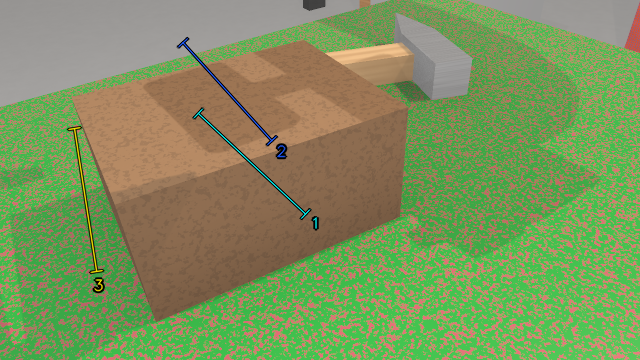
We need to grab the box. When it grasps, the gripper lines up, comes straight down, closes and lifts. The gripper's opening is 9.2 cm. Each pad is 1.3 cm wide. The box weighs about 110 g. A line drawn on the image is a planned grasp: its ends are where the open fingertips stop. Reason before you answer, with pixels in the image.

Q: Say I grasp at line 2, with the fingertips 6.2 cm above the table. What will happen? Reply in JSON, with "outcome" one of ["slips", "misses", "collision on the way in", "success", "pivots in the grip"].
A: Open fingertips: [183, 42] and [271, 140]
Way in: clear.
Between the pads: nothing. They close 1.0 cm short of it.
Answer: {"outcome": "misses"}
